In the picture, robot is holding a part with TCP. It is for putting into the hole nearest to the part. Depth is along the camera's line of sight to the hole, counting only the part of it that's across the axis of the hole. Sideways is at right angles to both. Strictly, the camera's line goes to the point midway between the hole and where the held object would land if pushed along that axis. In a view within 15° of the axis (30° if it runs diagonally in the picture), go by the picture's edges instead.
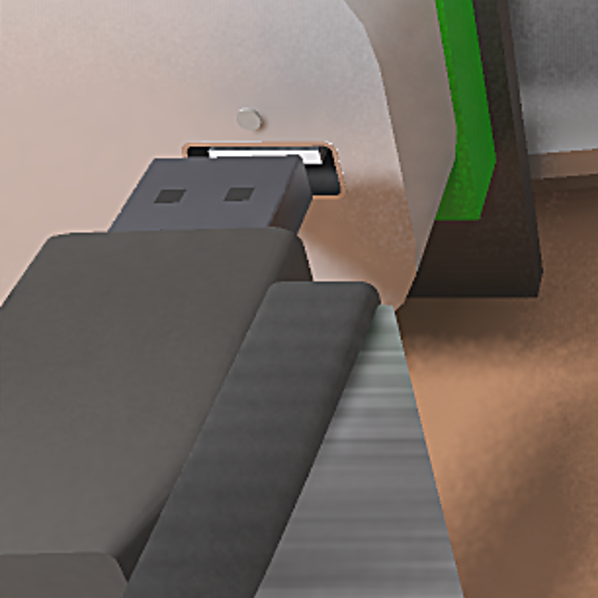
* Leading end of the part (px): (234, 178)
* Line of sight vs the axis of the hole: 39.3°
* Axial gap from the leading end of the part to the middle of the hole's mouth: 6.6 mm
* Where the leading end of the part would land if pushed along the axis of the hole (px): (259, 134)
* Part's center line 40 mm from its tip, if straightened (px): (1, 582)
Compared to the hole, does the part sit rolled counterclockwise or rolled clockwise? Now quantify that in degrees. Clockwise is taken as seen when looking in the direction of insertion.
Counterclockwise, 0.4°
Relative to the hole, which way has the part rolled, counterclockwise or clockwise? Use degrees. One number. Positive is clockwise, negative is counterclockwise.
-0.4
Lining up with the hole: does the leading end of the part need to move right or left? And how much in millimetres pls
Right, 1.8 mm
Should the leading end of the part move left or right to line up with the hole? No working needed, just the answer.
Right
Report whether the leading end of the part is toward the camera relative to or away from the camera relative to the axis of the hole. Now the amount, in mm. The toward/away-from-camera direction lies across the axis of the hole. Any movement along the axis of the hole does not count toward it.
Toward, 3.3 mm
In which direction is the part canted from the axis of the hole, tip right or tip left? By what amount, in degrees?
Left, 1.2°
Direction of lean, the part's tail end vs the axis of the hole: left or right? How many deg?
Right, 1.2°
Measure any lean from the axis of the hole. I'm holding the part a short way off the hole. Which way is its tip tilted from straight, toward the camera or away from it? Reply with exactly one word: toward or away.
away
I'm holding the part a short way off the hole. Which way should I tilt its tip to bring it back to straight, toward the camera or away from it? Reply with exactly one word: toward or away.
toward
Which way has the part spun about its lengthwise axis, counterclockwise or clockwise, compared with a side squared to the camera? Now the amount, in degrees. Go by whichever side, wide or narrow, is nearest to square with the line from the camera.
Counterclockwise, 35.2°
